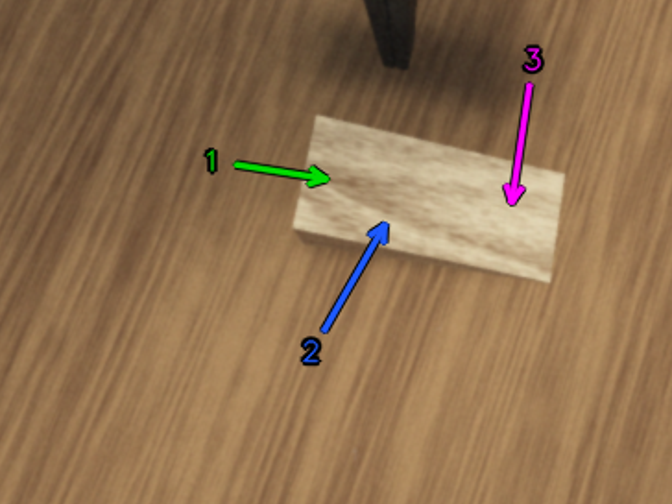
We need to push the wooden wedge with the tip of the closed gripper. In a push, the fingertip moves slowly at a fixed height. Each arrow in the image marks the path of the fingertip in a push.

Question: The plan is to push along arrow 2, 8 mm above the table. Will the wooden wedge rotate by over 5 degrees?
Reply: No.
